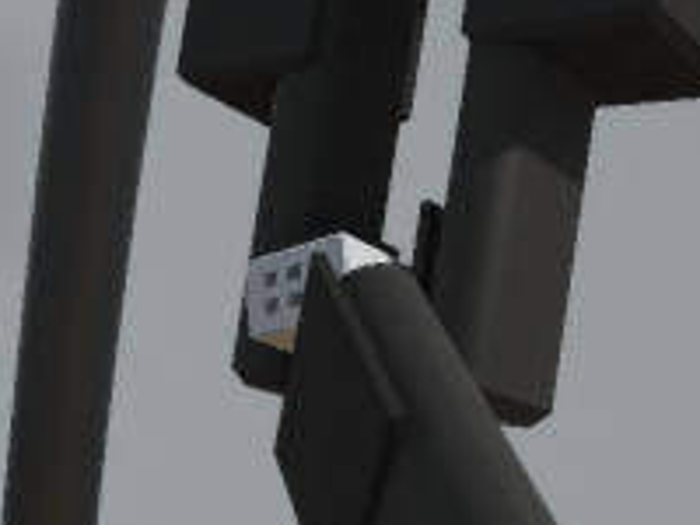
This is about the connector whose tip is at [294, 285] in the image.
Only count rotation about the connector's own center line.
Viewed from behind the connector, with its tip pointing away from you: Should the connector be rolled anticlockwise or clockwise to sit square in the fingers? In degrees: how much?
anticlockwise, 15 degrees
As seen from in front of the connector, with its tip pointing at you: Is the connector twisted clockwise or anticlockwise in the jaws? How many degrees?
anticlockwise, 15 degrees
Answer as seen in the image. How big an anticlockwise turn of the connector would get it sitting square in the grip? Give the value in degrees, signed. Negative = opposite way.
-15
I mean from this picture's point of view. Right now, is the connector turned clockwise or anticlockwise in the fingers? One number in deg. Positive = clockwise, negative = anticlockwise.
-15
